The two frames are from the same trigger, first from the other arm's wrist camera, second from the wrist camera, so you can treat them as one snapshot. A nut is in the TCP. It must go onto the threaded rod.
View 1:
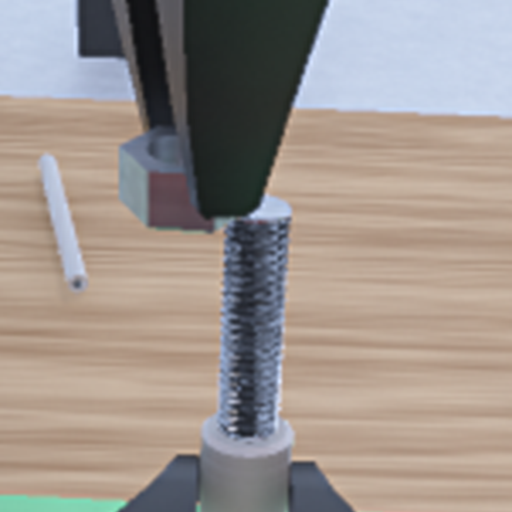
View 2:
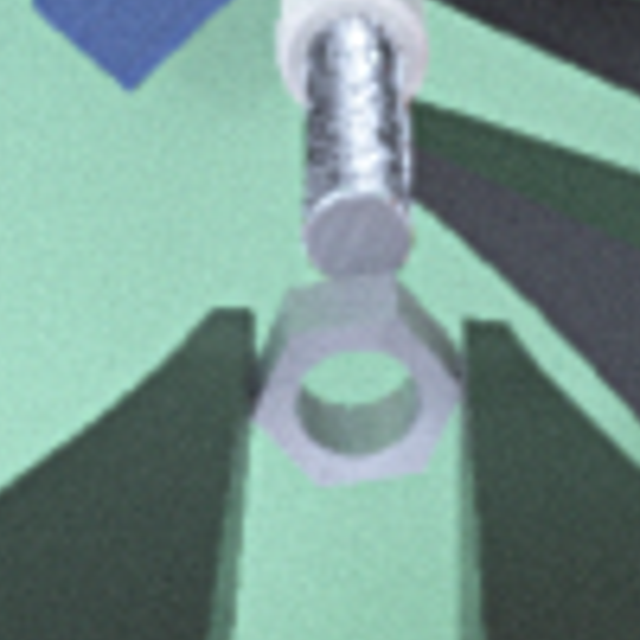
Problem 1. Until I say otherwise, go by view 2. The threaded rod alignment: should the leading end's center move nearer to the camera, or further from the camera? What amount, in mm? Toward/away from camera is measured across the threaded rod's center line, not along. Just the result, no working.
6.7 mm nearer
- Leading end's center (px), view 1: (184, 208)
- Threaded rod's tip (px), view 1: (258, 206)
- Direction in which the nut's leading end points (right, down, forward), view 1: [-0.07, 0.77, 0.63]
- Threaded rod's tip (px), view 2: (357, 240)
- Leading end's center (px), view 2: (353, 353)
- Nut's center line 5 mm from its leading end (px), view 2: (358, 403)
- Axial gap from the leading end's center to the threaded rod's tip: 0.4 mm
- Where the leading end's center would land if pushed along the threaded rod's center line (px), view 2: (353, 349)
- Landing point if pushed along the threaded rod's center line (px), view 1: (184, 212)
